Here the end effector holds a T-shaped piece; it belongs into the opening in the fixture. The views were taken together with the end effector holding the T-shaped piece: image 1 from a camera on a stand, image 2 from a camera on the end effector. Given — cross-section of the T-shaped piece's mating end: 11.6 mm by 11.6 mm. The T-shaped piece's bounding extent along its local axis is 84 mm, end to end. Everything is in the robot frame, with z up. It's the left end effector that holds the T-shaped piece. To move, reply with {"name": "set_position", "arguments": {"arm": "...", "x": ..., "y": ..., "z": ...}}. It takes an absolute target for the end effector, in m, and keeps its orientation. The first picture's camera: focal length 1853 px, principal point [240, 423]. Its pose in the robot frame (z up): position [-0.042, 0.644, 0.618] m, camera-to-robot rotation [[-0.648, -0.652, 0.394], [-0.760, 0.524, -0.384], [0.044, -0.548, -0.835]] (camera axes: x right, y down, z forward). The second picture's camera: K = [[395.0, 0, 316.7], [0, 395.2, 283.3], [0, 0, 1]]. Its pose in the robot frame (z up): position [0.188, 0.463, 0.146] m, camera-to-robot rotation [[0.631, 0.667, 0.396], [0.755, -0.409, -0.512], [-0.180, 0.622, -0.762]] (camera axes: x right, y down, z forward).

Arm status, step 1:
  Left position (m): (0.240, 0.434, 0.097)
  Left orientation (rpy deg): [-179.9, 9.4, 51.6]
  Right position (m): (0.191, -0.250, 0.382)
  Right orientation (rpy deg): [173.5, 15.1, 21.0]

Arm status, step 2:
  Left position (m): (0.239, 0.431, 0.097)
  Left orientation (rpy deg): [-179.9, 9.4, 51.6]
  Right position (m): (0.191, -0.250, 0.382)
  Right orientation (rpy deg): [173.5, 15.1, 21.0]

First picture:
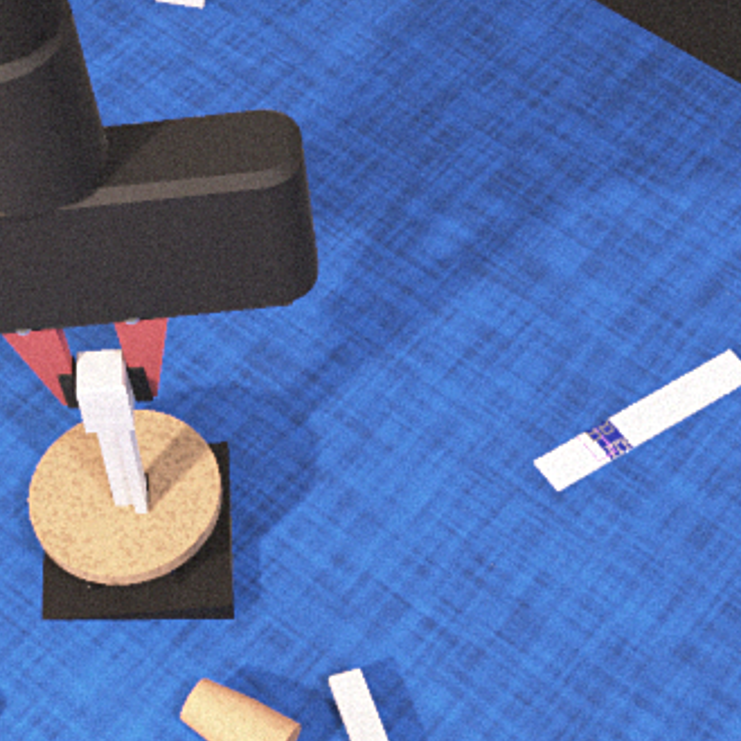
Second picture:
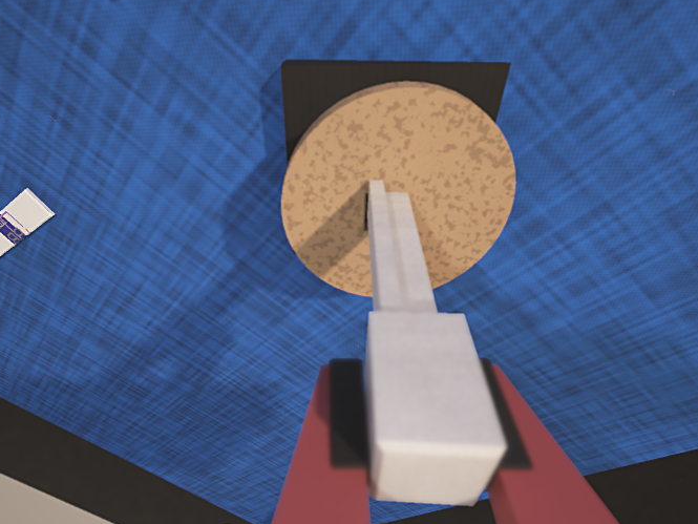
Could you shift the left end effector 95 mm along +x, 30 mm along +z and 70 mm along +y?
{"name": "set_position", "arguments": {"arm": "left", "x": 0.334, "y": 0.501, "z": 0.127}}
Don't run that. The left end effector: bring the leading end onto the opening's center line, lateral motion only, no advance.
{"name": "set_position", "arguments": {"arm": "left", "x": 0.244, "y": 0.428, "z": 0.097}}
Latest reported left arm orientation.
[-179.9, 9.4, 51.6]
